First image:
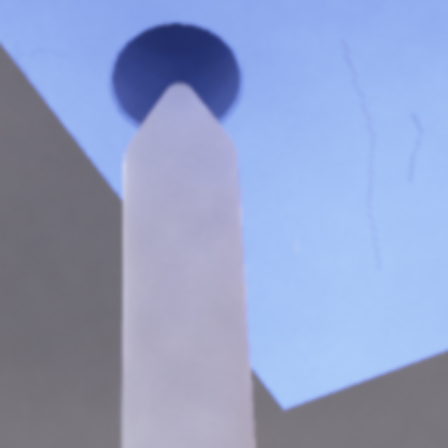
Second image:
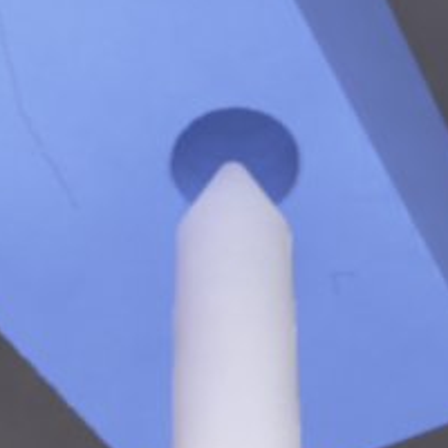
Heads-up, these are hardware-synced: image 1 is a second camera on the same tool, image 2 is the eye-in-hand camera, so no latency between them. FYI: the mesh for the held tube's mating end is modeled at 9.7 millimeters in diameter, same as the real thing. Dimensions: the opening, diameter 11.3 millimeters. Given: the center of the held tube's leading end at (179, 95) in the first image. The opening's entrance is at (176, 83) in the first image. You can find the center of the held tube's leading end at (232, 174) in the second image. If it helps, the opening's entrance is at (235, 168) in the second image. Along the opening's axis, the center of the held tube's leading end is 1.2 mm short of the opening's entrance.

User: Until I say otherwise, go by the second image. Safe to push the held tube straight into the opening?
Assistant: Yes. It's lined up and straight, so slide it straight in.
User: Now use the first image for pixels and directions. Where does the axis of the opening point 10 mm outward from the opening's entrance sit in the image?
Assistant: (177, 160)
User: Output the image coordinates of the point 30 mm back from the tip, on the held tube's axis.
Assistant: (186, 354)
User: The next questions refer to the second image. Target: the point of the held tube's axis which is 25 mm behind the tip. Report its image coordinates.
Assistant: (235, 386)
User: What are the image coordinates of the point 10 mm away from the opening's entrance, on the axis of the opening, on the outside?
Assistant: (236, 246)
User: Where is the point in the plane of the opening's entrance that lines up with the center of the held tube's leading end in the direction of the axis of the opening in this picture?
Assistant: (232, 165)
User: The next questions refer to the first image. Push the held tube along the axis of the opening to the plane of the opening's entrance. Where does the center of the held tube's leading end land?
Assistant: (179, 86)
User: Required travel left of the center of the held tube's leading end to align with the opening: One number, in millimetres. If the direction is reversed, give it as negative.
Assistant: 0.2
